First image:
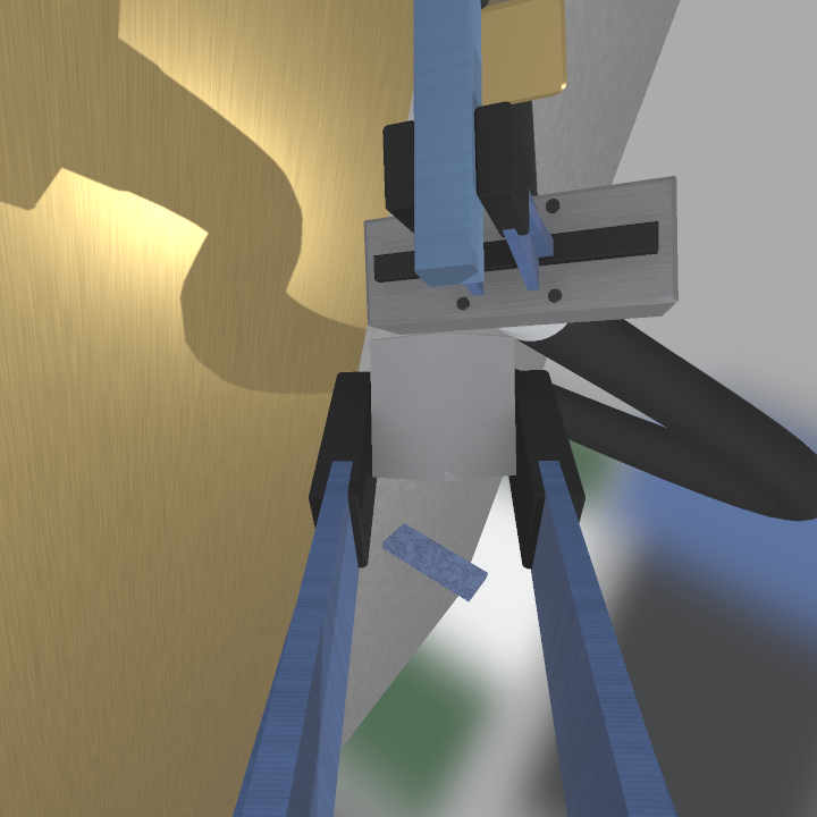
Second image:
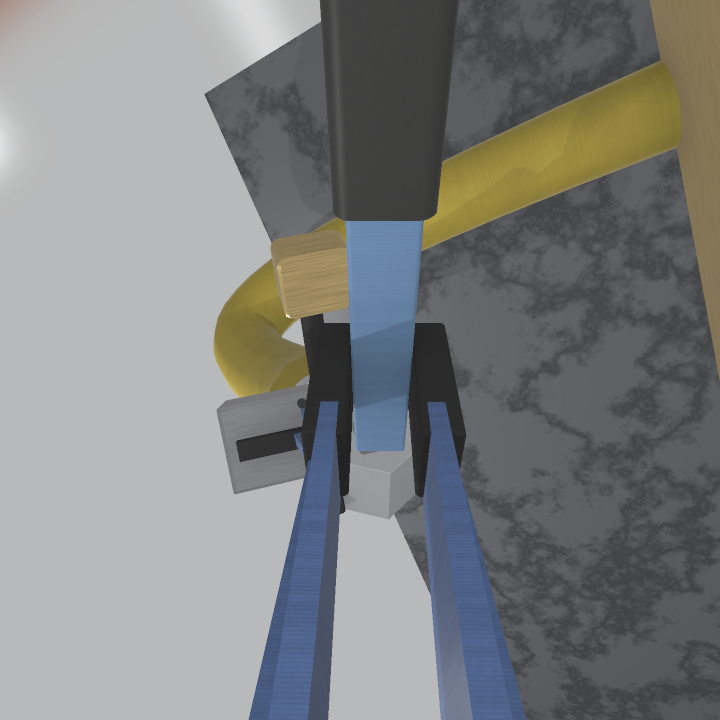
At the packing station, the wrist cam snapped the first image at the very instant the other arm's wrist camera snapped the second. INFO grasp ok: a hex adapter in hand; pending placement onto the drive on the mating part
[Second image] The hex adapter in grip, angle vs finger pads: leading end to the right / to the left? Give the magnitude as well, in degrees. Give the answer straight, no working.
Right, 1°
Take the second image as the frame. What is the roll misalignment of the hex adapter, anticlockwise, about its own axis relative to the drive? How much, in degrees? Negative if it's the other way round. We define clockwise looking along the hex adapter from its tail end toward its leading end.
-16
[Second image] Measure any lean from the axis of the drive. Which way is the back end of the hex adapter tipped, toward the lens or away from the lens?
Toward the lens
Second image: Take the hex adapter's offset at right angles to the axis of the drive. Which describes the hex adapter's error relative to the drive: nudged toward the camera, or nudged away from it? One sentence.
It's nudged away from the camera.
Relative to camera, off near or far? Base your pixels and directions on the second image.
Far
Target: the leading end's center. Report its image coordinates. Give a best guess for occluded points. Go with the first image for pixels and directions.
(440, 343)
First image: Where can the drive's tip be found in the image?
(450, 276)
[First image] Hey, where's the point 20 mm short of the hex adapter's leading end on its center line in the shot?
(442, 446)
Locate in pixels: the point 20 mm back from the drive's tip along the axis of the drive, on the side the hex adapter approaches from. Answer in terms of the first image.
(451, 368)
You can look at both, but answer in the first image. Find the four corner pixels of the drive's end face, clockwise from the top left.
(413, 270), (473, 263), (484, 281), (430, 287)
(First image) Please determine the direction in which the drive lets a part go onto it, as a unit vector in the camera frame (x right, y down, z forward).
[0.00, -1.00, 0.06]
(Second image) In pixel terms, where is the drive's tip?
(379, 431)
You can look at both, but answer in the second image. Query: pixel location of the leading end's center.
(375, 433)
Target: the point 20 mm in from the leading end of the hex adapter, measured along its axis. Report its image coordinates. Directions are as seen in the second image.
(375, 472)
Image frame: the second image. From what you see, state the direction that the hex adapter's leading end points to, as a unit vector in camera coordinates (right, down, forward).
[-0.02, -0.74, -0.67]
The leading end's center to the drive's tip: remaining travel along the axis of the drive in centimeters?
1.66 cm
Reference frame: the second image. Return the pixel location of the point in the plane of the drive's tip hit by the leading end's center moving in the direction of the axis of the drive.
(376, 398)
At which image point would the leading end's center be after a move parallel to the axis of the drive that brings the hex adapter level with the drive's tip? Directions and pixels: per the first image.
(440, 259)
